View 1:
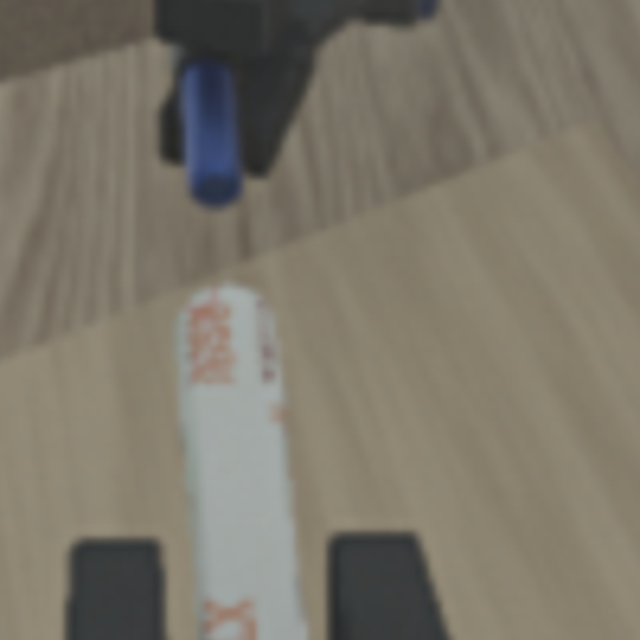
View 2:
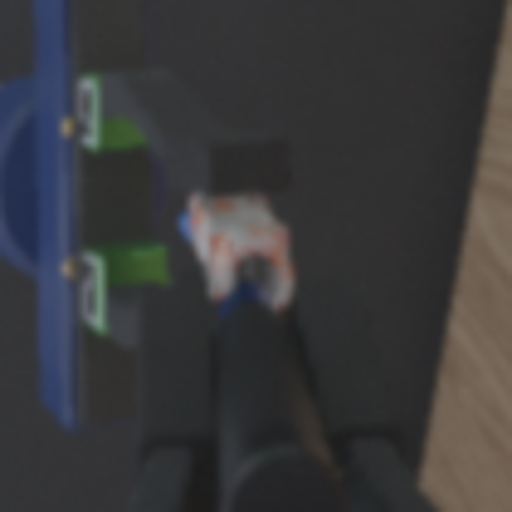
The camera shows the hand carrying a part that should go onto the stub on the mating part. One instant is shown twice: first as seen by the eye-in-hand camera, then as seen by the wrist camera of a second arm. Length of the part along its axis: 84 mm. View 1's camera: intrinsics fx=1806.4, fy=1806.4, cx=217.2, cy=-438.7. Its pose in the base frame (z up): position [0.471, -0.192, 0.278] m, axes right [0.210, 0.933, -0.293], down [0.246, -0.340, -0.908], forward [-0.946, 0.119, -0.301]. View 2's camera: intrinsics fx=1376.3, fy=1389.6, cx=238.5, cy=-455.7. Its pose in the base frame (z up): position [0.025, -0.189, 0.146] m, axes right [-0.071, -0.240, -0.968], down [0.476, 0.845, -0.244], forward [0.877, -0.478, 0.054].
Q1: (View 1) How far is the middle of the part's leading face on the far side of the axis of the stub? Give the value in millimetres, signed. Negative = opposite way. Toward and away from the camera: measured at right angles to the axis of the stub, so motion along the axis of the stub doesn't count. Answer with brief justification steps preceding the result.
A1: Leading end at (225, 326), stub at (216, 191)
Gap along the axis ≈ 23.2 mm
Pushed straight on, it lands at (216, 206)
Its miss has a component of 14.5 px further from the camera
Scale that way ≈ 6.26 px/mm
Offset = 14.5 / 6.26 = 2.3 mm
Answer: 2.3
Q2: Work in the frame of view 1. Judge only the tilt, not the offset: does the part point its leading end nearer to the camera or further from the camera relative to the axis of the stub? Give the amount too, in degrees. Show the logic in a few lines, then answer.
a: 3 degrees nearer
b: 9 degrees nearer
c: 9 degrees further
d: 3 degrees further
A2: If it were straight, the part would be seen about 41° from end-on
It's seen about 38° from end-on
Its tail end leans 41 - 38 = 3° nearer to the camera, so its leading end points further from the camera
Answer: d
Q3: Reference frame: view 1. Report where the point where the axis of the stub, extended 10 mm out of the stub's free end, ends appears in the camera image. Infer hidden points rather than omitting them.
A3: (219, 240)
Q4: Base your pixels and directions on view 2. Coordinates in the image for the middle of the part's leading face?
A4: (256, 279)
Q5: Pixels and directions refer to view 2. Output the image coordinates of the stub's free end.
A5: (247, 307)
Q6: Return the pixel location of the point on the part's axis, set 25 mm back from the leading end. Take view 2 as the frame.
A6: (245, 256)
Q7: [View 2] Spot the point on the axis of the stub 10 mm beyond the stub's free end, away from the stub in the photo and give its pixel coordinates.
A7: (245, 295)
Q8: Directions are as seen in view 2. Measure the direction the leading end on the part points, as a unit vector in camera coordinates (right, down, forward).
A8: [0.07, -0.33, -0.94]
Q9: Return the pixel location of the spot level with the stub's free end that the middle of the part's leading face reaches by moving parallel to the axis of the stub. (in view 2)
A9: (262, 306)
